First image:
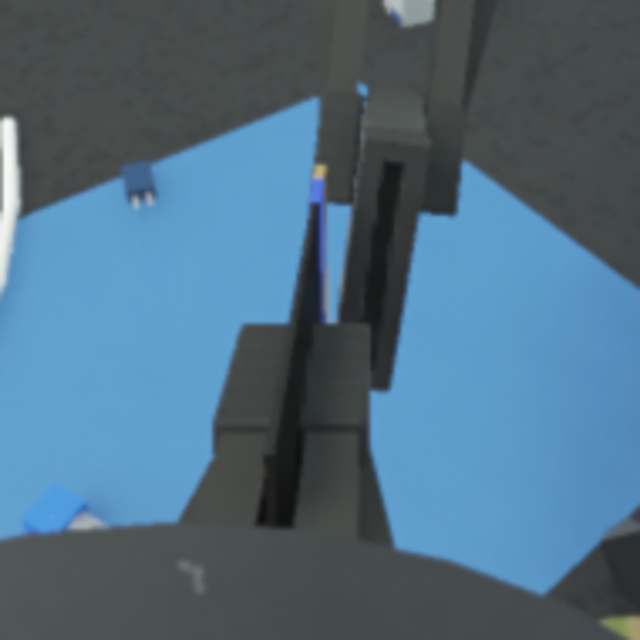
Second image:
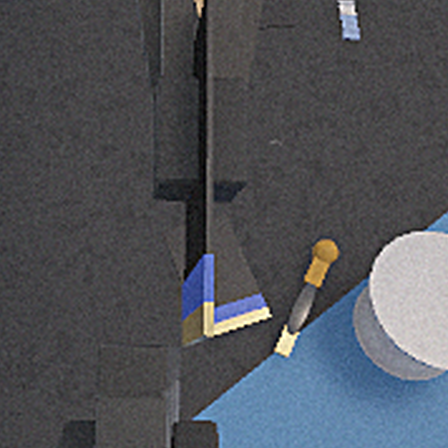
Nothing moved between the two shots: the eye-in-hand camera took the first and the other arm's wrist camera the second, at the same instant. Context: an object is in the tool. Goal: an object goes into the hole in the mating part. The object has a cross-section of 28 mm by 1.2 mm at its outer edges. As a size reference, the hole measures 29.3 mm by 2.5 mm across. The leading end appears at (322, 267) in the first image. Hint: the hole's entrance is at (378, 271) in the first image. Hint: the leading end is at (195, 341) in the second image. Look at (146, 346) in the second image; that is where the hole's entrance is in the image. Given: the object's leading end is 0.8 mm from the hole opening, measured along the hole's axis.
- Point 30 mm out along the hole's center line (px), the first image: (376, 429)
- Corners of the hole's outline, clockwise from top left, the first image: (384, 162), (404, 165), (372, 372), (353, 370)
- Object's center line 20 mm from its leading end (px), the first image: (308, 369)
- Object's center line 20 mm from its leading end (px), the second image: (196, 204)
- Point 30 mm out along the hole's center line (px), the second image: (150, 142)
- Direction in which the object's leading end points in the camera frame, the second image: [-0.01, 0.98, -0.20]
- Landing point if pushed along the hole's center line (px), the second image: (195, 347)
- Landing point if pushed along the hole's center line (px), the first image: (323, 264)
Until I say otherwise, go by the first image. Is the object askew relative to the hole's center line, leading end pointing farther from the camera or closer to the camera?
Closer
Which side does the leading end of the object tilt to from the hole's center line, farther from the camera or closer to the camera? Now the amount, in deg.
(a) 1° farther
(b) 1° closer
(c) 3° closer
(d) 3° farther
c
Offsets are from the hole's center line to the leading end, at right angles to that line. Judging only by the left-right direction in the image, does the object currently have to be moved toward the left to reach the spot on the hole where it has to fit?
No
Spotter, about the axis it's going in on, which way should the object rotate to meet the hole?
Clockwise
